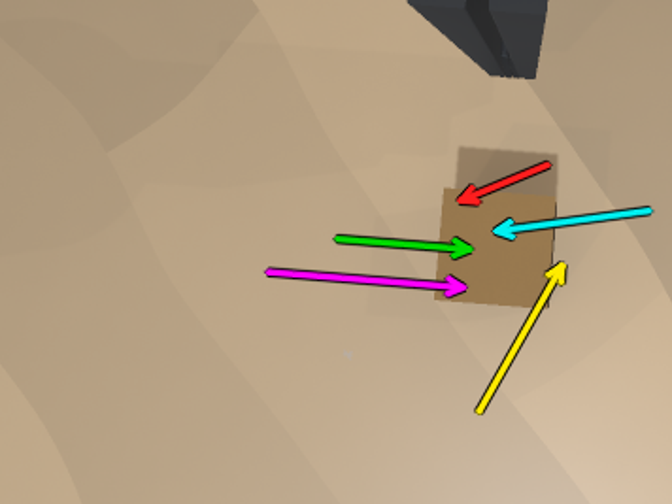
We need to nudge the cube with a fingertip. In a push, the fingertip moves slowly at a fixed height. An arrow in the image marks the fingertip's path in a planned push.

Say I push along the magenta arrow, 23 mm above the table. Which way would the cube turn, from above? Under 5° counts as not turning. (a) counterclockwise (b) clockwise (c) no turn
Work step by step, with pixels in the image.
The push goes from [268, 272] to [463, 287].
In the image, it goes mostly right.
The center of mass is at [500, 252]. Projected to the push's height, it's at [497, 249].
The push's line passes below the center of mass.
Pushing right, below the center of mass, turns it counterclockwise.
Answer: a
